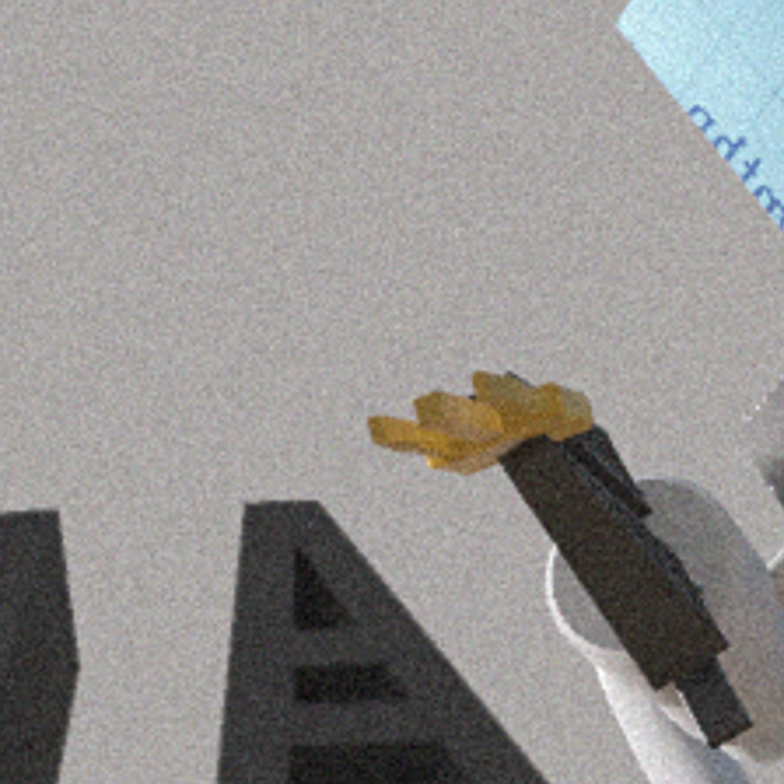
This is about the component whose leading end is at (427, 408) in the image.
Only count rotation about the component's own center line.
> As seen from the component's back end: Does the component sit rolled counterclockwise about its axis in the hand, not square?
Yes
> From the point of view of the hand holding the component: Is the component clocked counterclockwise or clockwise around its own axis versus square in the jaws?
Counterclockwise
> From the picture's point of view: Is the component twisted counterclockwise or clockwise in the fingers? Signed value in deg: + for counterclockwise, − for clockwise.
-18
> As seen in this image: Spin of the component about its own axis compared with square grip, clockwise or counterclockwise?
Clockwise
